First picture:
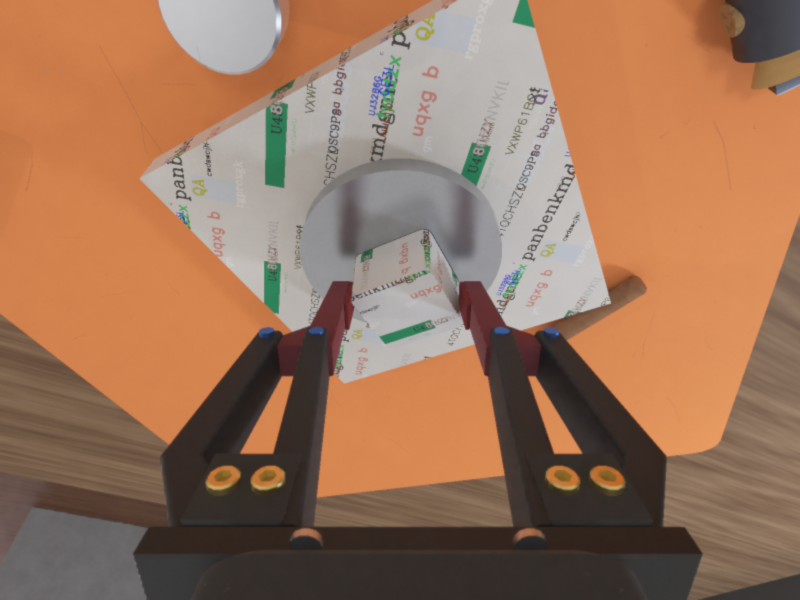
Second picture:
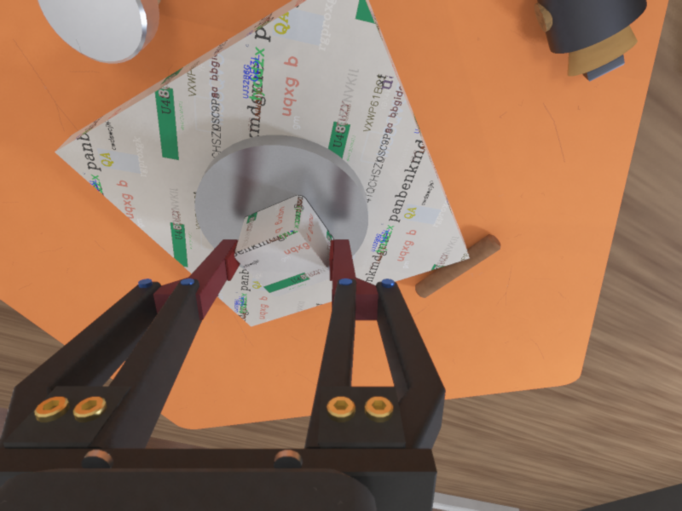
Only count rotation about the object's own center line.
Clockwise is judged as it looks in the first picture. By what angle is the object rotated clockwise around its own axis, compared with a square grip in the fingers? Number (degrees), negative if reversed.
-27

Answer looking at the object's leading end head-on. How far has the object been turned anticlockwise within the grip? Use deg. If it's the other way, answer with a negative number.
-27

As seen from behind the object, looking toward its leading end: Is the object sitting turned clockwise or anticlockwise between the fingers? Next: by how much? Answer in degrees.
Anticlockwise, 27 degrees
